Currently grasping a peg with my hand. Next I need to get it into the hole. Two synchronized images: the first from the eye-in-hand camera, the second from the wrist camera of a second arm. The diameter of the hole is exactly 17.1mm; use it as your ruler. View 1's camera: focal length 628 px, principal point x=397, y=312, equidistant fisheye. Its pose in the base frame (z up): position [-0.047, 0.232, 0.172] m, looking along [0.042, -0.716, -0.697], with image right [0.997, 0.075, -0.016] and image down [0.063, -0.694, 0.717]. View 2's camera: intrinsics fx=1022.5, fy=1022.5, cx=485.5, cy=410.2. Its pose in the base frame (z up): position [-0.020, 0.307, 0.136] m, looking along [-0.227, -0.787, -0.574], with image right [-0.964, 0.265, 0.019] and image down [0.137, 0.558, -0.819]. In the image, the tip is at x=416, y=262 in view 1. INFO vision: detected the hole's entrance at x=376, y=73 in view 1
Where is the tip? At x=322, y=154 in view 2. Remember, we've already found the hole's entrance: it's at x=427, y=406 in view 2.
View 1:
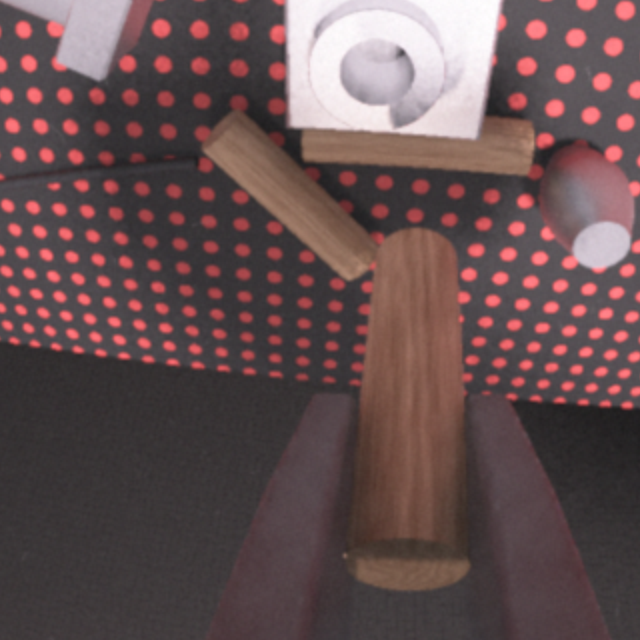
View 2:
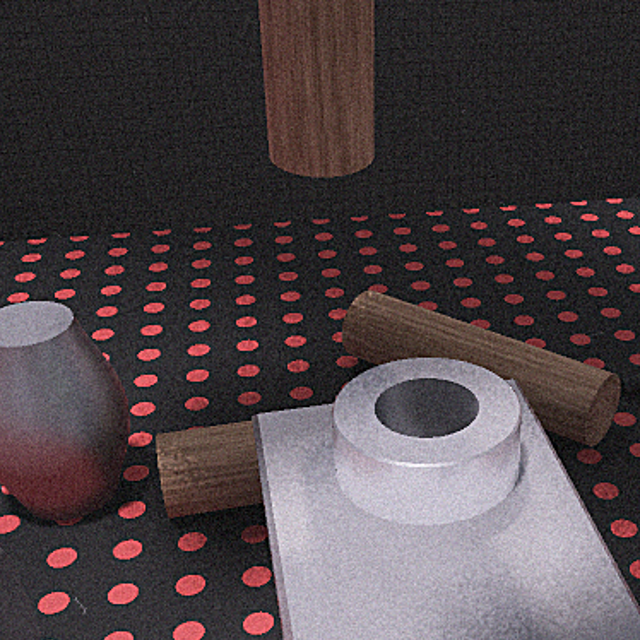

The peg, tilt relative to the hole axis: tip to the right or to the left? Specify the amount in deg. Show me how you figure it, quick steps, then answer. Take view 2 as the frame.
Tip at x=322, y=154
20 mm back along its center line: x=317, y=28
If it were straight, that would be at x=312, y=25
The difference has a component of 5.2 px to the right
At about 6.75 px/mm, that's 5.2 / 6.75 = 0.8 mm
Its back end leans asin(0.8 / 20) = 2° that way, so its tip points to the left
=> 2° left

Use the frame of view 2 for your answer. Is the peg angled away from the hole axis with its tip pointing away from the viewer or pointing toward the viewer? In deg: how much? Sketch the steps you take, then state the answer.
If it were straight, the peg would be seen about 69° from end-on
It's seen about 65° from end-on
Its back end leans 69 - 65 = 4° toward the viewer, so its tip points away from the viewer
=> 4° away

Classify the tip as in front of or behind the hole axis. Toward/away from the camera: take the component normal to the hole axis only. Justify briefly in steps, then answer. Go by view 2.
View 2: tip at x=322, y=154, hole at x=427, y=406
View 1: tip at x=416, y=262, hole at x=376, y=73
Let g be the gap along the axis, d the offset away from view 2's camera, and s the offset to the right in view 2
s ≈ -14.9 mm
In view 2 it looks 41.0 mm out along the axis: 0.82 g + 0.57 d + 0.03 s = 41.0
In view 1 it looks 37.1 mm out along the axis: 0.41 g + 0.91 d - 0.1 s = 37.1
Solving: g = 34.0 mm, d = 23.8 mm
=> Behind

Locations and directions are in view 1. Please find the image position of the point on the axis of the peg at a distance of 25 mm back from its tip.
x=413, y=348

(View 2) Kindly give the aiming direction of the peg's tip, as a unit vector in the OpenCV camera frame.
[-0.06, 0.78, 0.62]

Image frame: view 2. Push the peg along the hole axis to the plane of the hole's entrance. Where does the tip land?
x=335, y=335

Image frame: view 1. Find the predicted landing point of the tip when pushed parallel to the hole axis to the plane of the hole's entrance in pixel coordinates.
x=415, y=171
